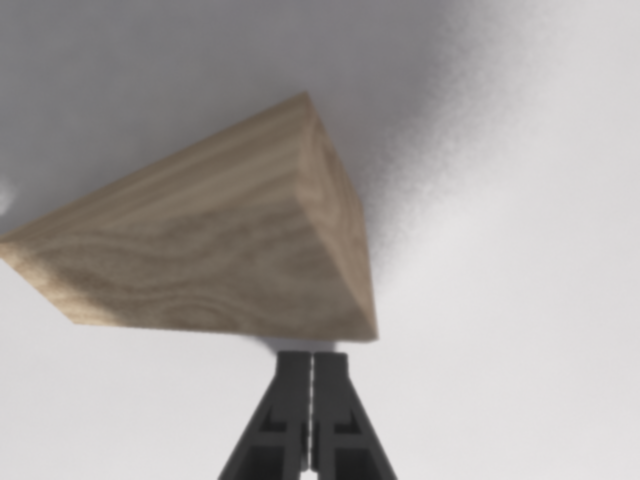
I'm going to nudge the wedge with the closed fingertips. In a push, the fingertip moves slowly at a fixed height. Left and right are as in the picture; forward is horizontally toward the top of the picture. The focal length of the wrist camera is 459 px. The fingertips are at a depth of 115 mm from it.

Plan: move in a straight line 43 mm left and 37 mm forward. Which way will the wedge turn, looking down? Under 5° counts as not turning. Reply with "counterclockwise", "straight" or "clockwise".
clockwise

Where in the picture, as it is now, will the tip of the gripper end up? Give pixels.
[101, 262]

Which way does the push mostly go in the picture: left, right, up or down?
left

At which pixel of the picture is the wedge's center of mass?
[203, 239]

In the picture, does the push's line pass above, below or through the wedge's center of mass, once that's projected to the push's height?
Below it

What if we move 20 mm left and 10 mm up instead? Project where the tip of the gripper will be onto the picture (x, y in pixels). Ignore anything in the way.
[225, 413]

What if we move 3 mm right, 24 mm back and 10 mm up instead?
[323, 466]
